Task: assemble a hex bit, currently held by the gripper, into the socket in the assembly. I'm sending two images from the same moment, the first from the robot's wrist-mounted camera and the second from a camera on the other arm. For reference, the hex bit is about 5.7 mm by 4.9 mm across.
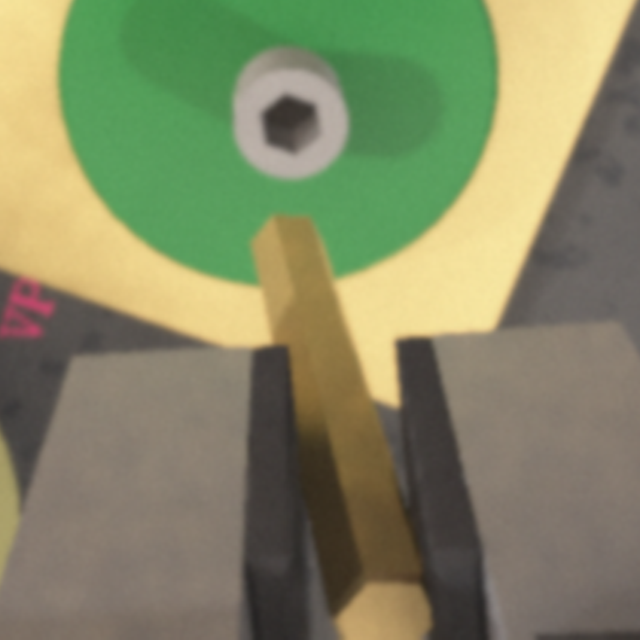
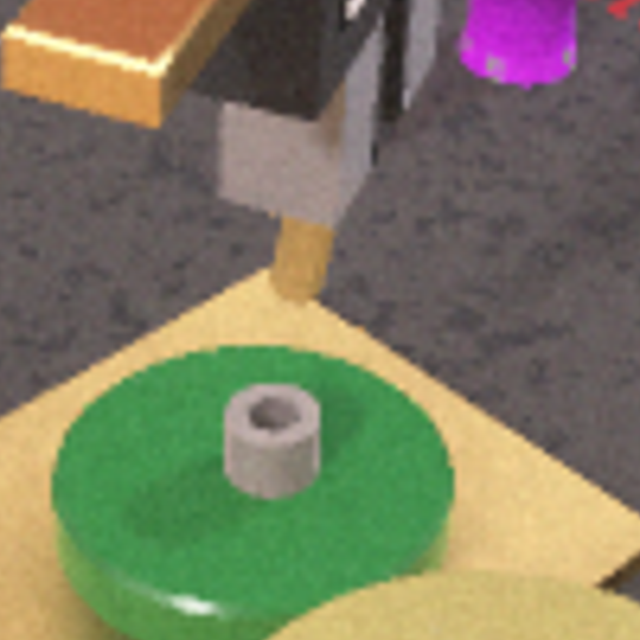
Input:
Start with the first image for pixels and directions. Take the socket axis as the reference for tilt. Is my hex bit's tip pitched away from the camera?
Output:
No.
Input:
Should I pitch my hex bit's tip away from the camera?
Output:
Yes.
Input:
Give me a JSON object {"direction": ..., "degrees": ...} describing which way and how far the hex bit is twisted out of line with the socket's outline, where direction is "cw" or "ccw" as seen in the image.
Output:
{"direction": "ccw", "degrees": 13}
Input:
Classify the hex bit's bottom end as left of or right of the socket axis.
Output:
Left
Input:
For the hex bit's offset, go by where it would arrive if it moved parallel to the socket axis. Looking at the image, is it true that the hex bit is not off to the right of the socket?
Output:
Yes
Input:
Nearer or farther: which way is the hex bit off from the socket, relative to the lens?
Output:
Farther
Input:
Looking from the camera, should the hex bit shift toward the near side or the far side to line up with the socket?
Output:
Near side
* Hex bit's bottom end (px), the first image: [287, 242]
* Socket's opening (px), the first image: [290, 124]
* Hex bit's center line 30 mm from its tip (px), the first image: [374, 573]
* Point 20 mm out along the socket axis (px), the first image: [300, 214]
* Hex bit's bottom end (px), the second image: [294, 290]
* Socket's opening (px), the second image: [273, 414]
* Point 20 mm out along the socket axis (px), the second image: [278, 275]
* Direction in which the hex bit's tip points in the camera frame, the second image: [-0.24, 0.84, 0.49]
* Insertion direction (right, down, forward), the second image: [-0.10, 0.82, 0.57]
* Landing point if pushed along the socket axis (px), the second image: [289, 425]
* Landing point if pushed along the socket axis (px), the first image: [280, 148]
